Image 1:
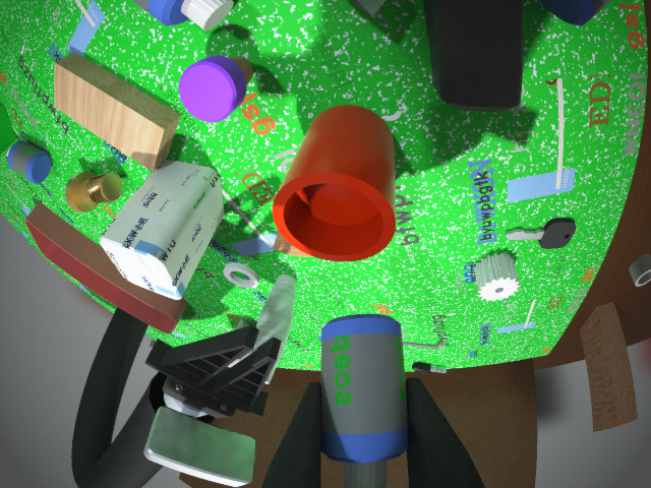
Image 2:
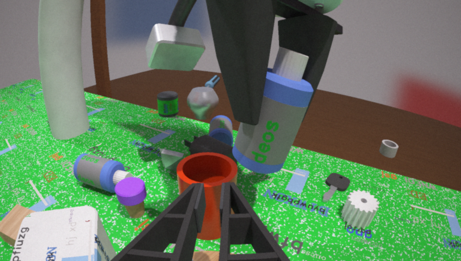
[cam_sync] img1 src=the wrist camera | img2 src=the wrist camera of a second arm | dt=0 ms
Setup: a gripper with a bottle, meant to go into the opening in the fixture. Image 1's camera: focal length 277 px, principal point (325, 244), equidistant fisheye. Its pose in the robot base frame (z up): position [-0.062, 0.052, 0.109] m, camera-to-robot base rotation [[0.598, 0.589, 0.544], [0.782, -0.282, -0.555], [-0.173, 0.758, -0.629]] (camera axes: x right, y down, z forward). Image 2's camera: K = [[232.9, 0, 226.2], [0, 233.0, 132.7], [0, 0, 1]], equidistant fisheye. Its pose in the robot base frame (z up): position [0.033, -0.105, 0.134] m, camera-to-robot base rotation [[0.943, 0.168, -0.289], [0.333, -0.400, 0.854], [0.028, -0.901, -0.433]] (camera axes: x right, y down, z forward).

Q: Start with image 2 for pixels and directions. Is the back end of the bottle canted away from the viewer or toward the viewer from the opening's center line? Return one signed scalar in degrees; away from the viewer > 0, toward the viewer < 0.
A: -1
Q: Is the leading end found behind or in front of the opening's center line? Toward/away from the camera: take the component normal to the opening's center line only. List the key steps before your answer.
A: Image 2: leading end at (256, 159), opening at (207, 167)
Image 1: leading end at (360, 323), opening at (332, 224)
Let g be the gap along the axis, d the offset away from image 2's camera, and s the offset to the right in image 2
s ≈ 29.0 mm
In image 2 it looks 3.6 mm out along the axis: 0.83 g + 0.56 d - 0.07 s = 3.6
In image 1 it looks 32.8 mm out along the axis: 0.73 g - 0.61 d + 0.32 s = 32.8
Solving: g = 18.1 mm, d = -16.8 mm
Answer: In front
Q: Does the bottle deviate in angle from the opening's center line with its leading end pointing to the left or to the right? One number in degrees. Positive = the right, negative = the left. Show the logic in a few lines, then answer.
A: Leading end at (256, 159)
50 mm back along its center line: (288, 70)
If it were straight, that would be at (265, 66)
The difference has a component of 23.0 px to the right
At about 2.12 px/mm, that's 23.0 / 2.12 = 10.8 mm
Its back end leans asin(10.8 / 50) = 12° that way, so its leading end points to the left
Answer: -12
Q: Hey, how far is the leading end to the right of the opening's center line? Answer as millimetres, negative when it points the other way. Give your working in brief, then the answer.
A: Leading end at (256, 159), opening at (207, 167)
Gap along the axis ≈ 18.1 mm
Pushed straight in, it lands at (253, 186)
Its miss has a component of 47.7 px to the right
Scale that way ≈ 1.64 px/mm
Offset = 47.7 / 1.64 = 29.1 mm
Answer: 29.1
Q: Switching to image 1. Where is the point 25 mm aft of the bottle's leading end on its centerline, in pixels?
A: (363, 392)
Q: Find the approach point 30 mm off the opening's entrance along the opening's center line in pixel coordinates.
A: (313, 310)
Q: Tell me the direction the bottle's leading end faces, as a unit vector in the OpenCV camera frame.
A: [0.00, -0.85, 0.53]
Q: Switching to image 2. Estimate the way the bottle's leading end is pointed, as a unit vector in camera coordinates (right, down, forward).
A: [-0.24, 0.87, 0.44]
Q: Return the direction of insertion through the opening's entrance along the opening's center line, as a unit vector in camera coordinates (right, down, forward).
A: [-0.03, 0.90, 0.43]
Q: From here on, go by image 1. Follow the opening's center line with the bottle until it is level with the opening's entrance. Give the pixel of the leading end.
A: (365, 282)
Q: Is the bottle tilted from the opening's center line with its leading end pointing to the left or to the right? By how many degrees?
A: Left, 10°
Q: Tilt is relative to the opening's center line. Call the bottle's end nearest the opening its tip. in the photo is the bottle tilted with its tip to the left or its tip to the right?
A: left
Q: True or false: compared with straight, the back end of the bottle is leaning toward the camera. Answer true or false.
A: false
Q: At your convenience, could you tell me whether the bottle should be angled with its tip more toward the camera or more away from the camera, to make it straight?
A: Away
